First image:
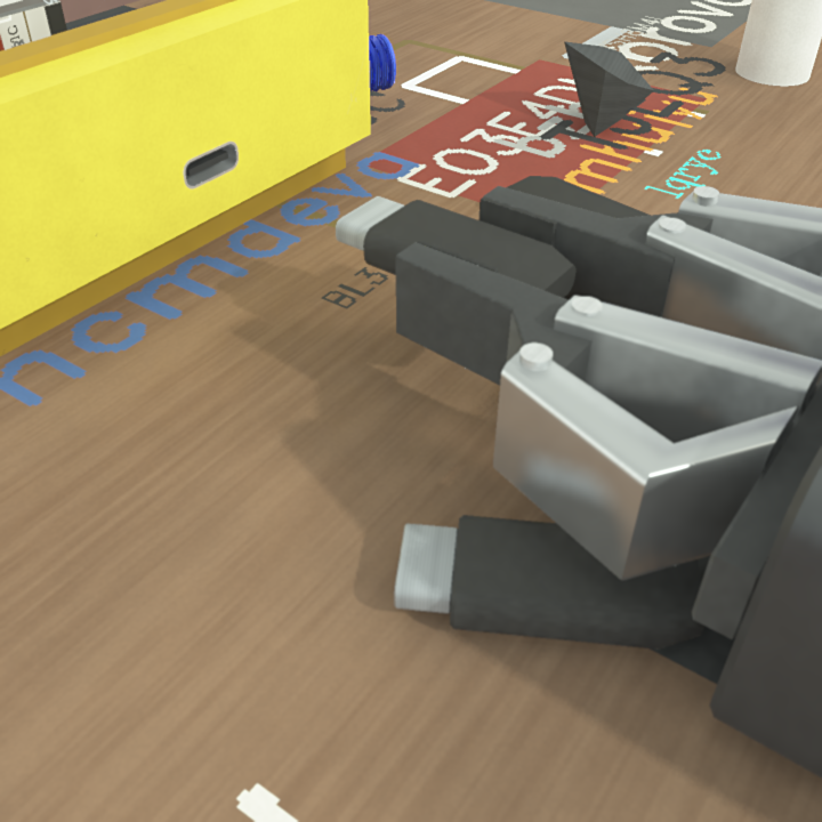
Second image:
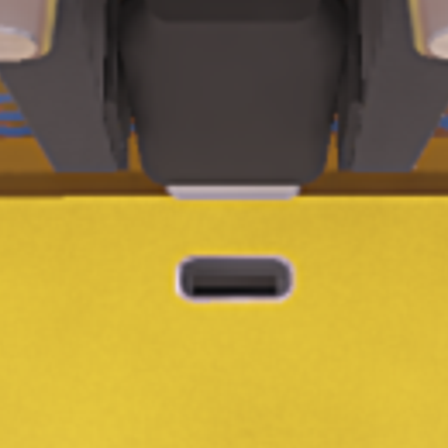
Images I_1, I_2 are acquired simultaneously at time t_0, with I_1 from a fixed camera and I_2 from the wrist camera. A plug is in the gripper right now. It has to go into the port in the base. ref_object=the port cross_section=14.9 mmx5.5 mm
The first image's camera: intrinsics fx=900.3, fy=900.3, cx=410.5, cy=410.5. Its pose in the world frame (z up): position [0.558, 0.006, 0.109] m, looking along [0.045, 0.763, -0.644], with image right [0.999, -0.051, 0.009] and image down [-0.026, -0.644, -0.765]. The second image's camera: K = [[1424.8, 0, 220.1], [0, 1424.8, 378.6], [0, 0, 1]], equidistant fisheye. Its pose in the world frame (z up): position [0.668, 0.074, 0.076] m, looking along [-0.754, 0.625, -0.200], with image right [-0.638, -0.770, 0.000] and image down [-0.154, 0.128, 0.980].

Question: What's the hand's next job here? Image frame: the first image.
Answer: It's lined up and straight, so push it straight in.
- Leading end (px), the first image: x=358, y=218
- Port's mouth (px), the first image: x=211, y=164
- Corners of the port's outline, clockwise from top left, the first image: x=183, y=164, x=234, y=141, x=237, y=164, x=187, y=189
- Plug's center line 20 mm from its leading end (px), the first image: x=442, y=249
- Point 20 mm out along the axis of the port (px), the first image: x=280, y=190
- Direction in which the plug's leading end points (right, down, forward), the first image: [-0.81, -0.39, 0.45]
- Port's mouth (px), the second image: x=234, y=278
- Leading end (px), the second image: x=233, y=178
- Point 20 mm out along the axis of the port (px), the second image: x=234, y=234
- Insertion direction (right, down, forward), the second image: [0.01, 0.20, 0.98]
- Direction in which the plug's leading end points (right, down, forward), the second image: [0.01, 0.20, 0.98]
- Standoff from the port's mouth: 40.3 mm
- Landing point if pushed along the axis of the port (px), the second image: x=233, y=279
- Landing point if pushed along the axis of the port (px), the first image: x=212, y=163
